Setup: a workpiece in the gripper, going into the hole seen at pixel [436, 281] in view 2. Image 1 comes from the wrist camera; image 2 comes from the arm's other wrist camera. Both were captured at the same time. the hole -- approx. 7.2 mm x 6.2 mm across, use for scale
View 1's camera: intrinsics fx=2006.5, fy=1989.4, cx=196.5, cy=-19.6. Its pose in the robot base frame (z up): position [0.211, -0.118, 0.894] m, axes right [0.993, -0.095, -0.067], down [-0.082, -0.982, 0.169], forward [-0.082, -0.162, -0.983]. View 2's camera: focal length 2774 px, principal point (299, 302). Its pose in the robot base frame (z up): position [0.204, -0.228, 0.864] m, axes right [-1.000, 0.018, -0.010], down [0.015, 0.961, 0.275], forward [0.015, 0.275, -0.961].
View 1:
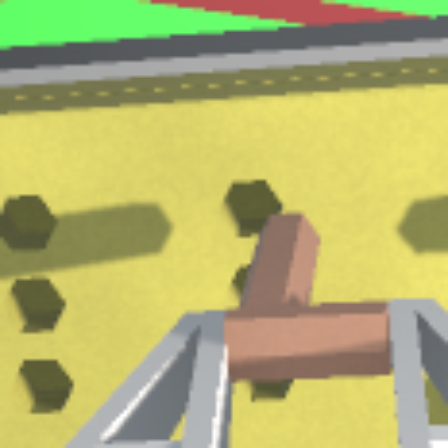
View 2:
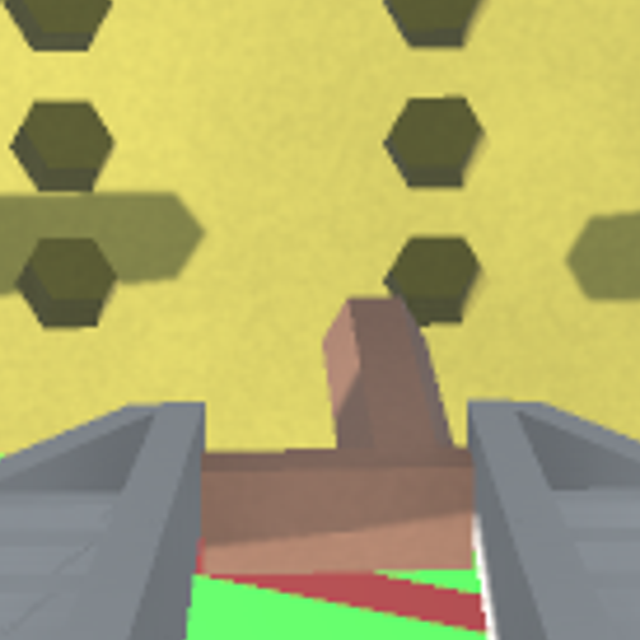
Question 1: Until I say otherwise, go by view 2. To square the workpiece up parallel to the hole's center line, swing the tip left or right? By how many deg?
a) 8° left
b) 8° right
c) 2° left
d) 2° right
d

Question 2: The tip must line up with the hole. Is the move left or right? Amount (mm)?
Right, 4.4 mm

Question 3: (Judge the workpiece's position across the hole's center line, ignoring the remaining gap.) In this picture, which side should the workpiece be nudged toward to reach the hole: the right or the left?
It should be nudged toward the right.

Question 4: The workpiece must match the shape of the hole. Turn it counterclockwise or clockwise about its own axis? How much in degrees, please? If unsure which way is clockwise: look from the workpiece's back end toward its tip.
0°

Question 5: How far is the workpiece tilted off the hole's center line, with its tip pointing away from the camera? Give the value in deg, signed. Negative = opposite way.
0
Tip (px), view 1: (288, 238)
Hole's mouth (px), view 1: (250, 208)
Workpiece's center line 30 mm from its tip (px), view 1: (266, 340)
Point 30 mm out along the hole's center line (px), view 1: (237, 298)
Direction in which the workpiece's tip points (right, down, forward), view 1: [0.11, -0.17, 0.98]
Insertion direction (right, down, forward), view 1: [0.07, -0.17, 0.98]
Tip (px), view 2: (373, 338)
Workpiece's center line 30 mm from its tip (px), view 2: (407, 504)
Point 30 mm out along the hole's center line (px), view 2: (456, 423)
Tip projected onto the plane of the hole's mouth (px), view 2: (370, 284)
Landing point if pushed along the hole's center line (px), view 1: (291, 204)

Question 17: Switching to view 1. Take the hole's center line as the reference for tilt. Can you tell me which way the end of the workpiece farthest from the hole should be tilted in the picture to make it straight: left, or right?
Right

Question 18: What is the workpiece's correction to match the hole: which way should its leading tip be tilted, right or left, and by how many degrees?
Left, 2 degrees
